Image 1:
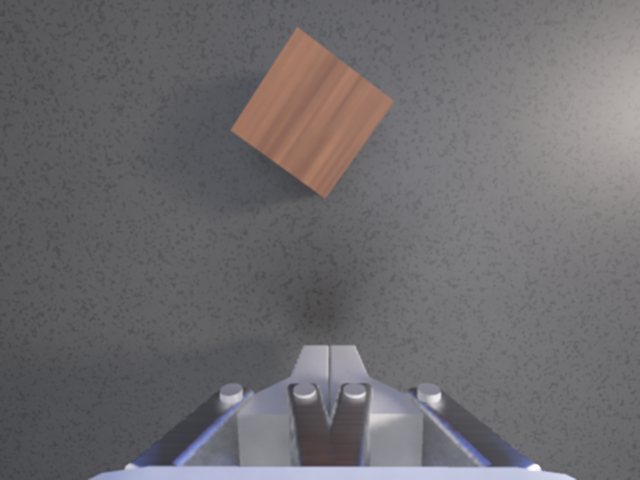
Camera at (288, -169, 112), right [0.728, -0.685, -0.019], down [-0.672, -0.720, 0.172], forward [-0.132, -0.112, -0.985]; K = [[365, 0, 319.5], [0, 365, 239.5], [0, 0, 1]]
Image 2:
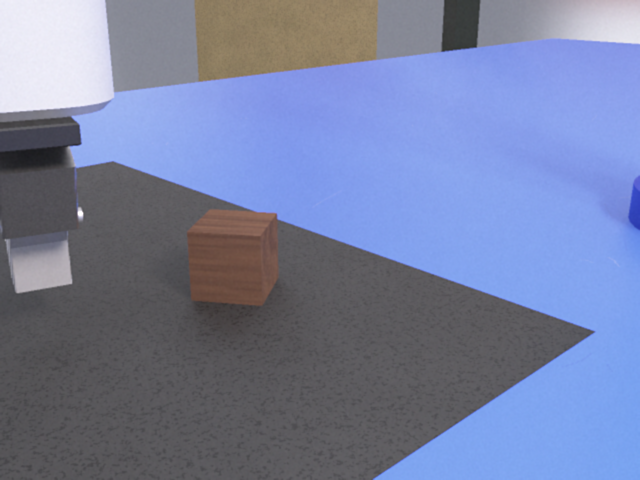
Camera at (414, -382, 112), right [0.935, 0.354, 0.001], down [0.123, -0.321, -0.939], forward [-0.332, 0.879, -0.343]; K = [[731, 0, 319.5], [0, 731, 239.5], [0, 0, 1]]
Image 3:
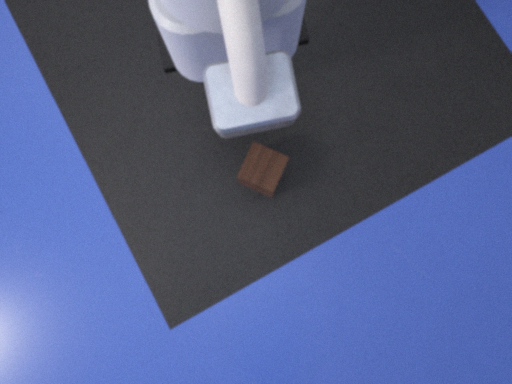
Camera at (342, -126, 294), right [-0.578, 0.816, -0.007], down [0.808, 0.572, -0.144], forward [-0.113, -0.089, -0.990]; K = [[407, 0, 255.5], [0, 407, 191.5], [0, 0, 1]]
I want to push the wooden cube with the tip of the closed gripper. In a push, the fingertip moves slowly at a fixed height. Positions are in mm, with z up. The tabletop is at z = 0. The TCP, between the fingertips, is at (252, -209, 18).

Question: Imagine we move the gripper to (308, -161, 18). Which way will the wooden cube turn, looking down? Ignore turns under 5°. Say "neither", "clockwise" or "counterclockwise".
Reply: counterclockwise
